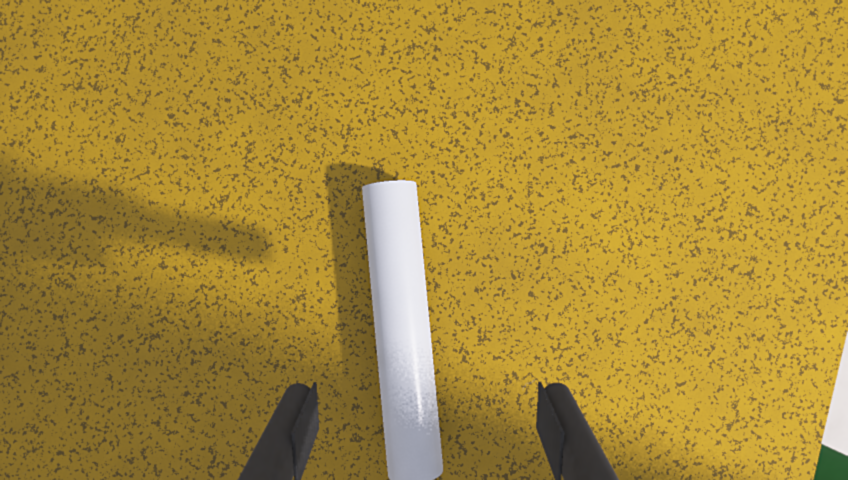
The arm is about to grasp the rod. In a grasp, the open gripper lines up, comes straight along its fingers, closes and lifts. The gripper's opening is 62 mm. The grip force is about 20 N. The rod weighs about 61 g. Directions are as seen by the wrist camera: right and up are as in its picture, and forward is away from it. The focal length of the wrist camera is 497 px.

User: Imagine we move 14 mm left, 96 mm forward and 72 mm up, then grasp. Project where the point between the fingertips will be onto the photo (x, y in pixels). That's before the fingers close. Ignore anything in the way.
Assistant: [396, 187]

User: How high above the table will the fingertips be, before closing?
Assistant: 10 mm

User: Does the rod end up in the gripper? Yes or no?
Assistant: Yes

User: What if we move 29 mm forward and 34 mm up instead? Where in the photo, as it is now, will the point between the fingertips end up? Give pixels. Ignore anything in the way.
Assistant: [426, 277]

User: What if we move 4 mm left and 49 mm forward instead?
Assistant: [415, 362]

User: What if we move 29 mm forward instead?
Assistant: [426, 377]

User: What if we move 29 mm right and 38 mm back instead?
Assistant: [568, 467]

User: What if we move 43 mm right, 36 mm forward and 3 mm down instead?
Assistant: [547, 379]

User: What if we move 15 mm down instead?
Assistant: [427, 459]

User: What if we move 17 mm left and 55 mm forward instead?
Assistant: [382, 358]

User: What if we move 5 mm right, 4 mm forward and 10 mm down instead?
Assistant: [444, 433]
